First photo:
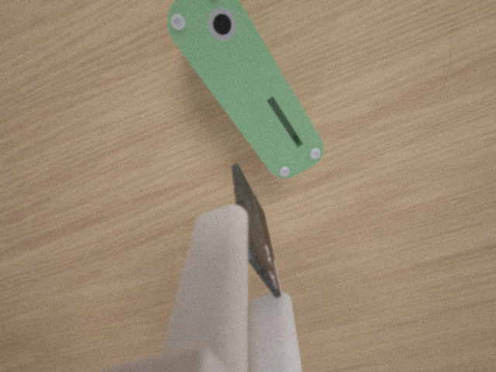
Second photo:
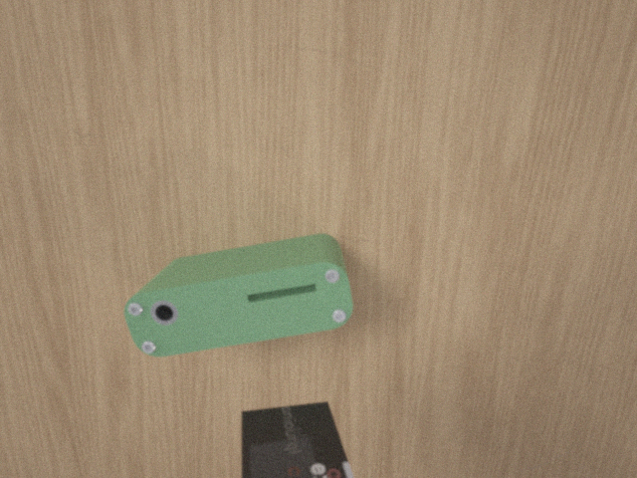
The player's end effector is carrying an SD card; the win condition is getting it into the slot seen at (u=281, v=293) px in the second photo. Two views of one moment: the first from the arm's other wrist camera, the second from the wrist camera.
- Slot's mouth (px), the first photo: (285, 123)

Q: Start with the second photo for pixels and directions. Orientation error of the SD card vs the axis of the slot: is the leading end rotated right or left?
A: Left

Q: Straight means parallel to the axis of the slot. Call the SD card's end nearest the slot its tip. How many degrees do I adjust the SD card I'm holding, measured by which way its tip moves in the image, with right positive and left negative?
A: 11°
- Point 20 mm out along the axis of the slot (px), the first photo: (292, 141)

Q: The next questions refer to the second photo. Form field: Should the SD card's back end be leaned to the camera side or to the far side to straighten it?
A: The back end should be leaned 4° to the far side.

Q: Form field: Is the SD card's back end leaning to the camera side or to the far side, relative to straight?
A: The back end leans 4° to the camera side.
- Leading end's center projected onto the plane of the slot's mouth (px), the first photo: (248, 147)

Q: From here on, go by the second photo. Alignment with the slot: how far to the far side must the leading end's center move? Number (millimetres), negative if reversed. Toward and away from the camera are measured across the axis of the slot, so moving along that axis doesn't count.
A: -17.9

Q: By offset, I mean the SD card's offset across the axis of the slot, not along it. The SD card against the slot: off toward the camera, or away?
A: away
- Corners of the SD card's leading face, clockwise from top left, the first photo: (231, 165), (237, 162), (264, 211), (258, 213)
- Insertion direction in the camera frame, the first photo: [0.00, -0.52, 0.86]
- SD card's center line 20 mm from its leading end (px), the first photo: (257, 238)

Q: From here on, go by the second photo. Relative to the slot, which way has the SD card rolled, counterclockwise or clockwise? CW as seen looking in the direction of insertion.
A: Clockwise

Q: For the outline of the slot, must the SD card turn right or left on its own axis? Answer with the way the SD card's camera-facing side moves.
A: Left
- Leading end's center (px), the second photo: (285, 408)
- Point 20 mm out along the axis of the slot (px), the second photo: (276, 321)
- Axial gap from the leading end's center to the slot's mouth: 35.2 mm
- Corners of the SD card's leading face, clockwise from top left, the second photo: (241, 410), (327, 400), (327, 407), (241, 417)
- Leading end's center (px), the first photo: (249, 190)
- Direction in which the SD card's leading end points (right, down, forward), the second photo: [-0.21, -0.24, 0.95]
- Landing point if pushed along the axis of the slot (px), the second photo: (292, 339)

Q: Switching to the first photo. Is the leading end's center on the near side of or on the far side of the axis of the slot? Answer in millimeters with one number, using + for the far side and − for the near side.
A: 8.0
